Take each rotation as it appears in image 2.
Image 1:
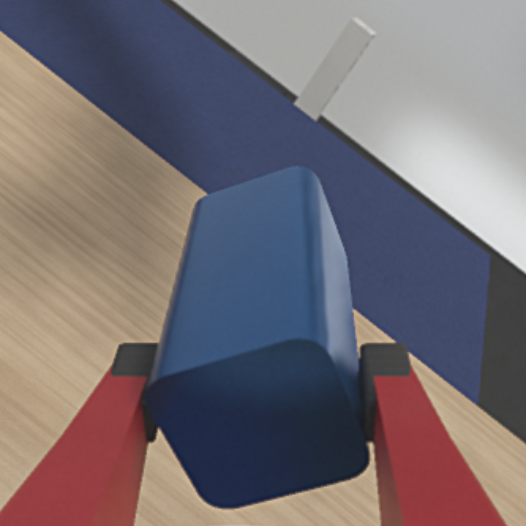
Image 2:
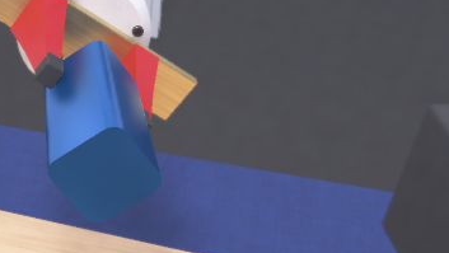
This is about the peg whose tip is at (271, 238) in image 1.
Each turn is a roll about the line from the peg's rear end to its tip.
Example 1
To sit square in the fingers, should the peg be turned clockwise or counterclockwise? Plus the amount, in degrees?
counterclockwise, 20°
